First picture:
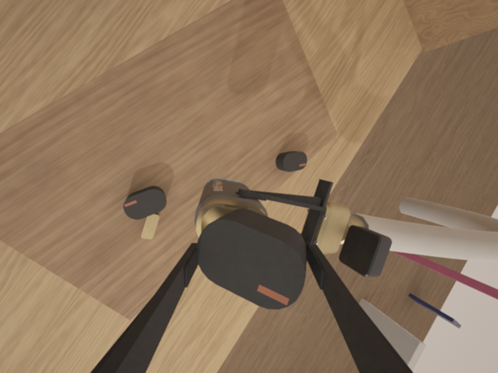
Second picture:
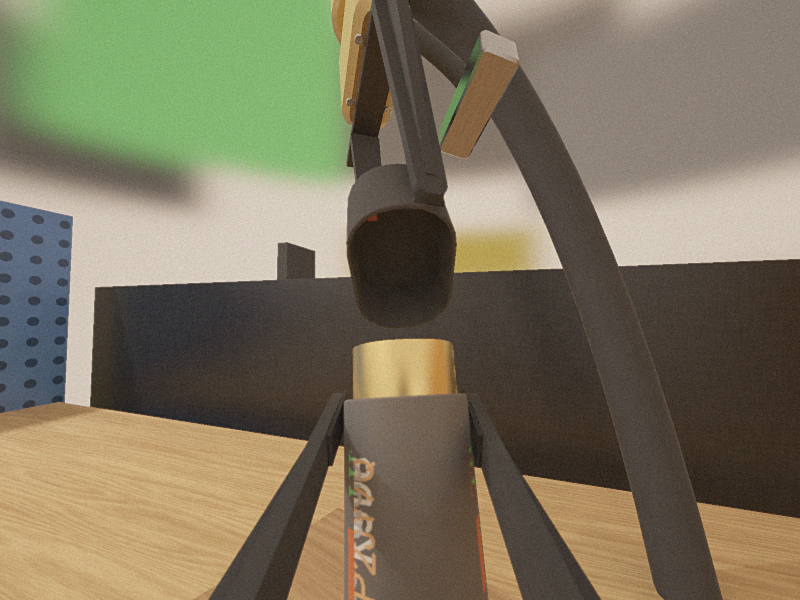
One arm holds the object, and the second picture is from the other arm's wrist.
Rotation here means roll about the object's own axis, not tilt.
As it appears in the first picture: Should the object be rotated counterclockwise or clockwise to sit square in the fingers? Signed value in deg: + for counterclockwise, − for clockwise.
17
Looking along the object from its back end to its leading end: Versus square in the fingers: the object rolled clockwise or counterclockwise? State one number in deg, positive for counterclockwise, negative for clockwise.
-17
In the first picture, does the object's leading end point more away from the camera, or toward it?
away
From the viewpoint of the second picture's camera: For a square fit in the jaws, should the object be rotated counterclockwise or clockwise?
clockwise
